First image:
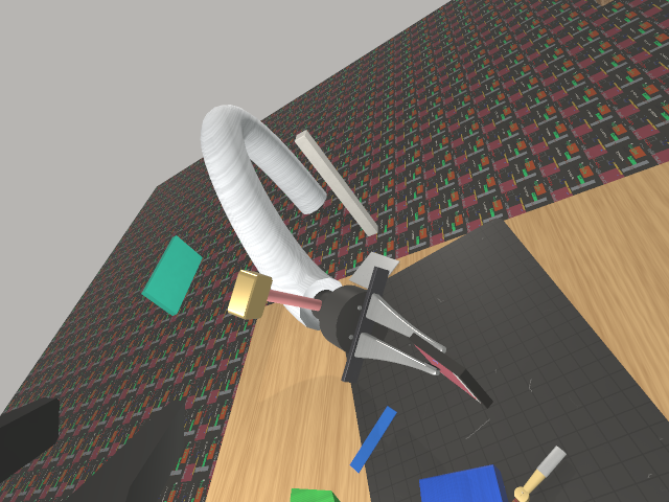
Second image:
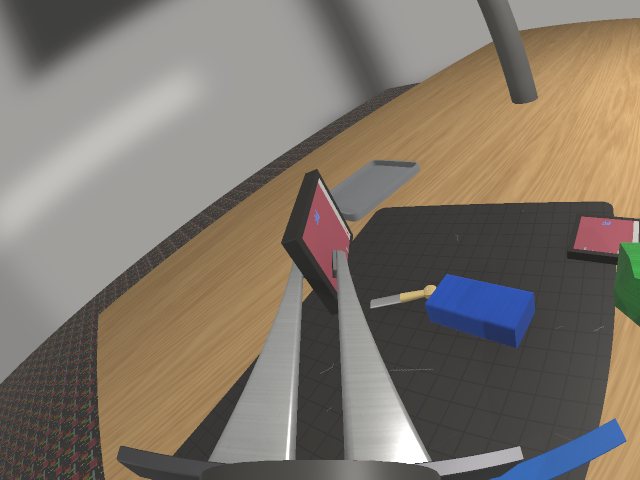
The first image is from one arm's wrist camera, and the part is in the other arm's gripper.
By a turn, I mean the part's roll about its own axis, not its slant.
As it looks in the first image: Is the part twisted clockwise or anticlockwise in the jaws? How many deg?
Clockwise, 27°
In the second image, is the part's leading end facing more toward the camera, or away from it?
Away
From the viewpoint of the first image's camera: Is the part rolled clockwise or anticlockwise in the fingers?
Clockwise
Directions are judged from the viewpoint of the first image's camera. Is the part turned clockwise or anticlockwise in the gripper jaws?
Clockwise
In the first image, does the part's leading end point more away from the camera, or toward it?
Toward
